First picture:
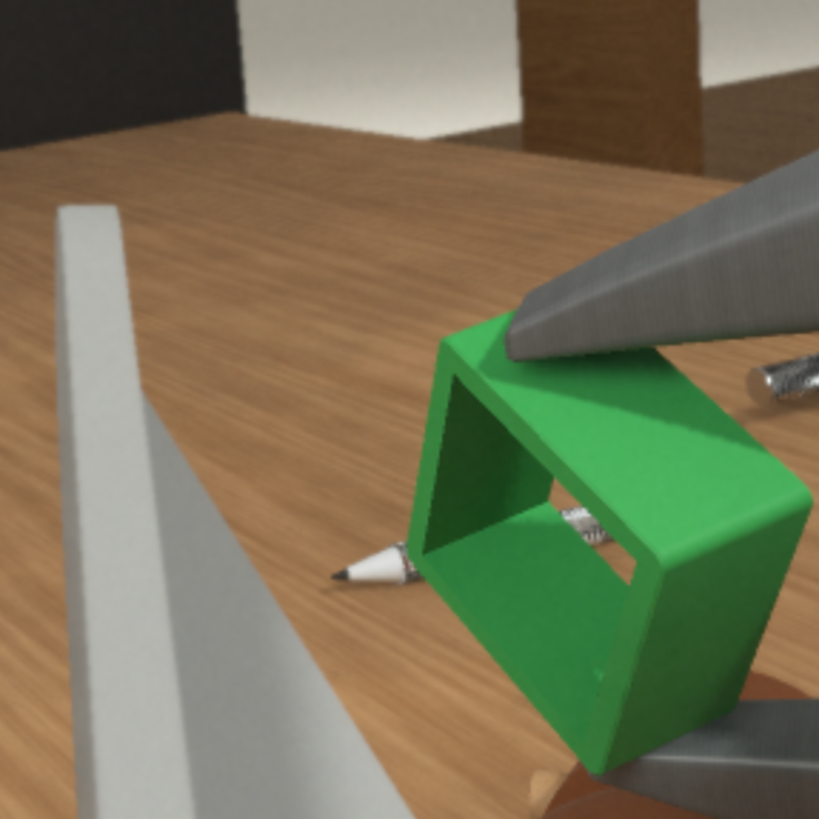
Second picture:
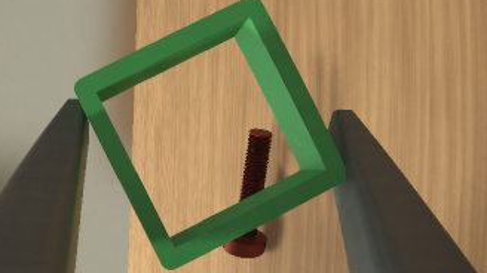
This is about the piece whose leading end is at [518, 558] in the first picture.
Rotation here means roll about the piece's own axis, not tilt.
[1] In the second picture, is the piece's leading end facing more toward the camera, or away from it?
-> away

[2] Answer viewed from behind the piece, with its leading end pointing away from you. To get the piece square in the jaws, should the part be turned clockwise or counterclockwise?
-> clockwise
